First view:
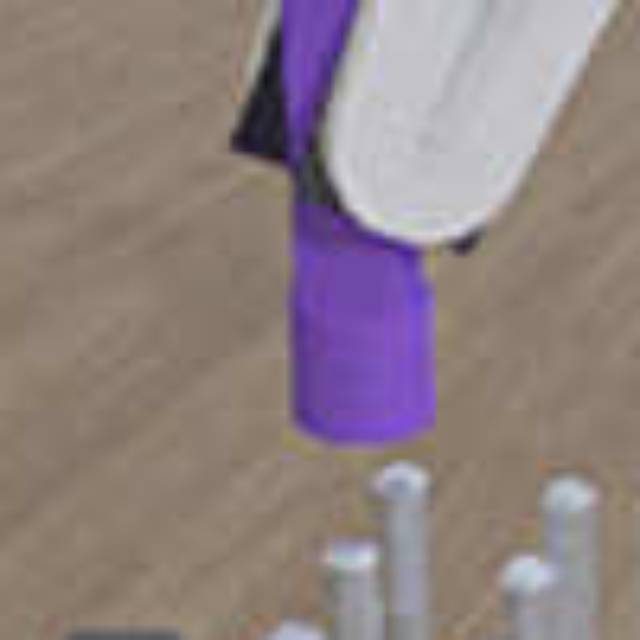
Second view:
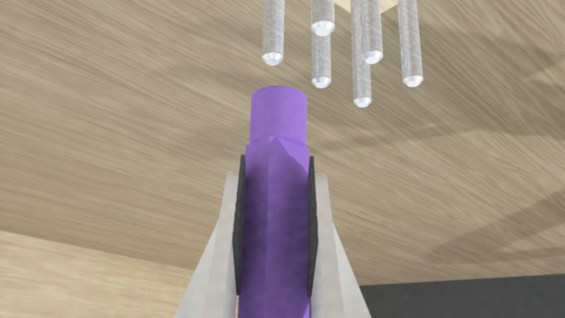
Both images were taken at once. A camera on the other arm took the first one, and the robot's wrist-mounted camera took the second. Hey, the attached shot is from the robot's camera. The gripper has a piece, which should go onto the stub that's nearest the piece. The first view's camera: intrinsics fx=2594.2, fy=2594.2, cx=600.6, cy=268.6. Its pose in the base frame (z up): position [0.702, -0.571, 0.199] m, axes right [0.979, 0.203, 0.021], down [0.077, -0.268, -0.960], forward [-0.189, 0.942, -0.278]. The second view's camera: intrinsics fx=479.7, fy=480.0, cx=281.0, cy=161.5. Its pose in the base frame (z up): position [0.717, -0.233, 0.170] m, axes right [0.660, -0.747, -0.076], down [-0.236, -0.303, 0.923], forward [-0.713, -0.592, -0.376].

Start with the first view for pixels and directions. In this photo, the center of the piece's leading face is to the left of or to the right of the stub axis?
Left
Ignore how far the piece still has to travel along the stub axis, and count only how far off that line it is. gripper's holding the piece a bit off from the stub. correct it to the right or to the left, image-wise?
to the right
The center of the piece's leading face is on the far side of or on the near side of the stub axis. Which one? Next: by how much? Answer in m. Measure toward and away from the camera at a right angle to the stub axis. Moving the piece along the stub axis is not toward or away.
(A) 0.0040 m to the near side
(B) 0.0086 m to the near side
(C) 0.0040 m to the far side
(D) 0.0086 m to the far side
A
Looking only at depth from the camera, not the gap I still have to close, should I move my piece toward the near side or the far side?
Toward the far side.
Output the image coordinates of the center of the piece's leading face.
(363, 417)
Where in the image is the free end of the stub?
(400, 471)
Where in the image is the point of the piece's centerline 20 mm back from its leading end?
(358, 249)
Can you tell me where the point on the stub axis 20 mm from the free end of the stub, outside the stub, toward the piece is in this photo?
(396, 308)
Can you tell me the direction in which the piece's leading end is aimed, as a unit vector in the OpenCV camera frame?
[-0.01, 0.94, 0.35]
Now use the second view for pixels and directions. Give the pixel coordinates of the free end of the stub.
(272, 62)
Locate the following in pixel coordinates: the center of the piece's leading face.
(278, 98)
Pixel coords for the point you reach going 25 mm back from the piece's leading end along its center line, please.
(276, 181)
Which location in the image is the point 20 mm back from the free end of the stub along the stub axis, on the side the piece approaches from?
(270, 127)
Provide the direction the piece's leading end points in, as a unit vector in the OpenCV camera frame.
[0.02, -0.94, 0.33]
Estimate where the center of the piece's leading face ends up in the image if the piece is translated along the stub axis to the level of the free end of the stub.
(279, 71)
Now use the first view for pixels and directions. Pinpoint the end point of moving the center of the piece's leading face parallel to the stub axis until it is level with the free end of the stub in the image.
(365, 487)
